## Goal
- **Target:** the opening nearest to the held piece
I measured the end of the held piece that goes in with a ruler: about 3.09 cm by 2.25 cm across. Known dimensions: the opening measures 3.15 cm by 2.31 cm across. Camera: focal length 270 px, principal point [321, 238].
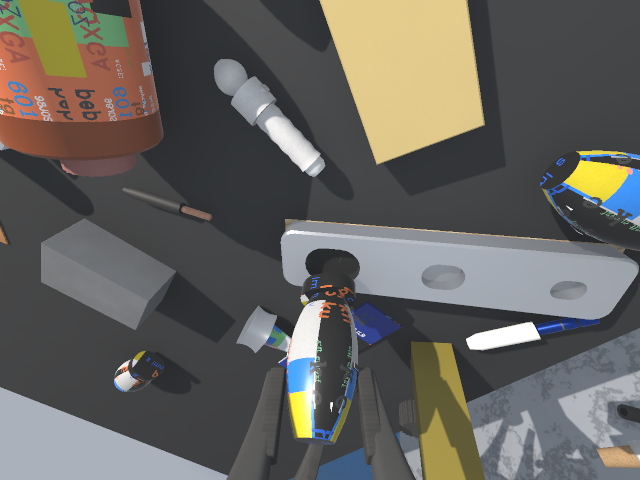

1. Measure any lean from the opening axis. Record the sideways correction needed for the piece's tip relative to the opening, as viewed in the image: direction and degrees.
Right, 7°
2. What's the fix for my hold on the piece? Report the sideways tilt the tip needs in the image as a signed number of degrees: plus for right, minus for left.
7°
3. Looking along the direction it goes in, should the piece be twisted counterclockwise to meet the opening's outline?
No.
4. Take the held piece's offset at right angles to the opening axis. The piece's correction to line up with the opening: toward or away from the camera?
Toward
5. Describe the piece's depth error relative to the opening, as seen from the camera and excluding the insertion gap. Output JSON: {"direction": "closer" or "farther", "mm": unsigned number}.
{"direction": "farther", "mm": 10.4}
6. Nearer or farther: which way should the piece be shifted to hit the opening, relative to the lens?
Nearer
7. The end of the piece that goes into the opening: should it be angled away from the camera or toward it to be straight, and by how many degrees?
Away from the camera, 15°
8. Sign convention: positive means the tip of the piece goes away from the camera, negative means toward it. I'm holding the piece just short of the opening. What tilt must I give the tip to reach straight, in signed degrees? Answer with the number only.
15
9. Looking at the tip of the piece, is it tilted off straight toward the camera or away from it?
Toward
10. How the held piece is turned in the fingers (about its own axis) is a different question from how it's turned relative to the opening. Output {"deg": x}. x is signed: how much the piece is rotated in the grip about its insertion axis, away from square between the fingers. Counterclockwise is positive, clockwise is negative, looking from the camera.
{"deg": 25}
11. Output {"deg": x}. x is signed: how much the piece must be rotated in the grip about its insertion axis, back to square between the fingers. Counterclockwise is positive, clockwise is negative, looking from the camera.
{"deg": -25}
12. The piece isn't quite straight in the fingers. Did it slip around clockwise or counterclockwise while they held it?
It slipped around counterclockwise, 25 degrees.
